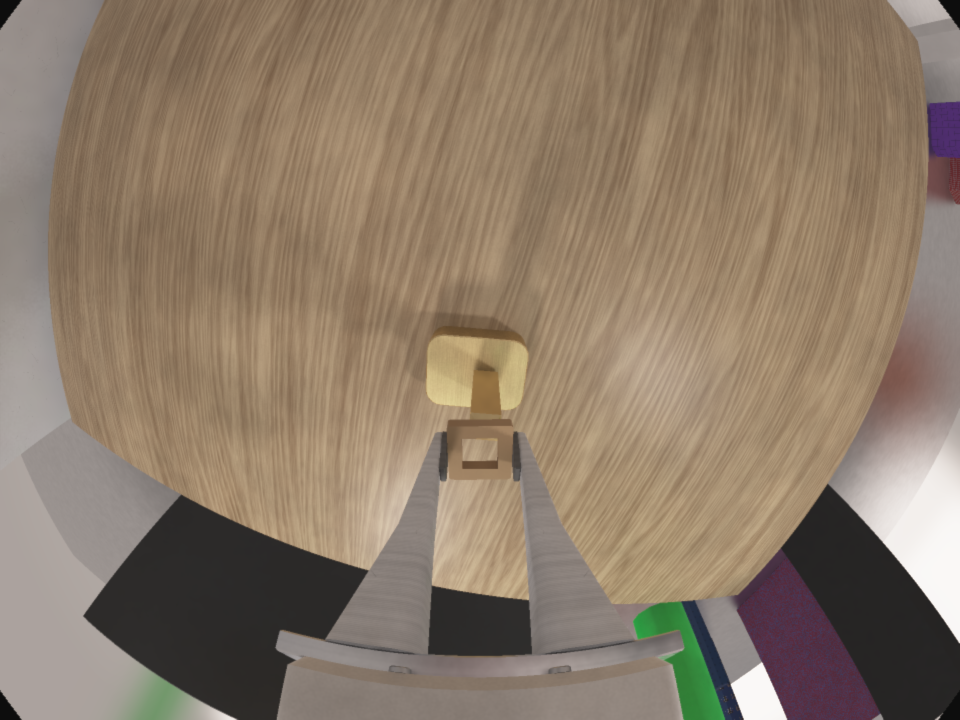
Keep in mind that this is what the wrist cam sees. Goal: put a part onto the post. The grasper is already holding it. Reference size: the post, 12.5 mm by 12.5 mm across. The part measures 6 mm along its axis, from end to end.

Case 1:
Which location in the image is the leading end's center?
(479, 446)

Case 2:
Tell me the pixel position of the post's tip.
(484, 429)

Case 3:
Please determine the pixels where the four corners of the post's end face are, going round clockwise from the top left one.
(474, 419), (496, 421), (494, 439), (473, 437)

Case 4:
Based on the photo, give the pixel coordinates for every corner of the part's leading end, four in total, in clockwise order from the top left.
(447, 419), (512, 418), (509, 470), (450, 471)

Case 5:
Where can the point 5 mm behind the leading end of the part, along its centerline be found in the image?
(480, 453)

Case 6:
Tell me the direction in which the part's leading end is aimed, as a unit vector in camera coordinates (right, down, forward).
[-0.01, -0.31, 0.95]

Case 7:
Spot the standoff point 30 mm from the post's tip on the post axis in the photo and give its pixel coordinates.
(484, 476)

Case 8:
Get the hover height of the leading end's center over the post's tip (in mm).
9.6

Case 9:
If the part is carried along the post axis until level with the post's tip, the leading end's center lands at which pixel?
(480, 433)

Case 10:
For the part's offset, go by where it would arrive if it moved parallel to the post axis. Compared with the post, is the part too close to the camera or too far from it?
Too far

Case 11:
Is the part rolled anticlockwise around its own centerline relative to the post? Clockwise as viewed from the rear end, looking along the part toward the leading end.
Yes

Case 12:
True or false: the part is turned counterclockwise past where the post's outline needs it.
True

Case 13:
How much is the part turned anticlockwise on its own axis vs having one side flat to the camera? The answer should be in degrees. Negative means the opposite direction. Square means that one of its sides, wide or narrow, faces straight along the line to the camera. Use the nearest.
-1.1
